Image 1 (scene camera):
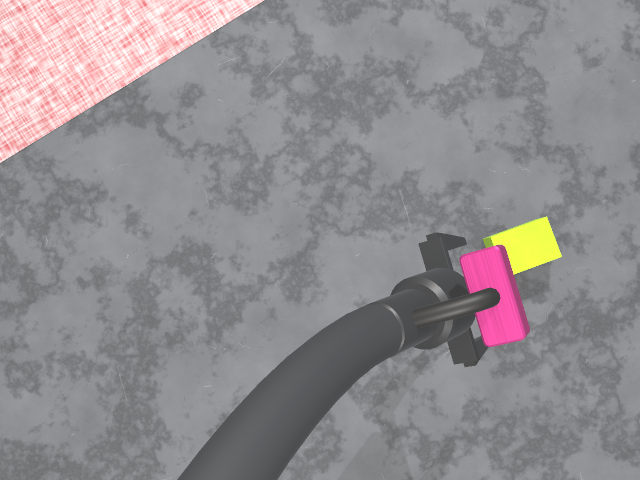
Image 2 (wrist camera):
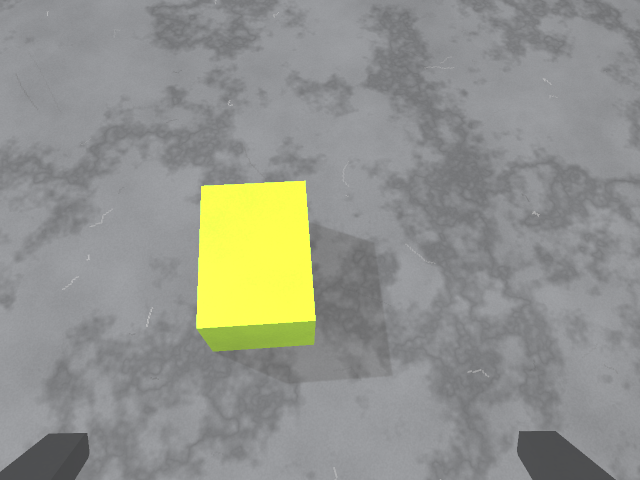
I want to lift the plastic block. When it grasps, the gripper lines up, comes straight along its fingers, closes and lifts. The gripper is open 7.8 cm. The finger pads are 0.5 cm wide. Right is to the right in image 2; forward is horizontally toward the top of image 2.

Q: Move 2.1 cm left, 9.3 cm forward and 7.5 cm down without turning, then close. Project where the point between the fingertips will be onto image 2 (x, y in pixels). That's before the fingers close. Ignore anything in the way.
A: [256, 203]

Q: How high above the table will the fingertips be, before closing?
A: 3.2 cm

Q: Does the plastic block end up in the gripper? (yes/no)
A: yes

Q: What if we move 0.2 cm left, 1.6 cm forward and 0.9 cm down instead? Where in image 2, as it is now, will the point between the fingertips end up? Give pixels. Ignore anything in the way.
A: [299, 362]
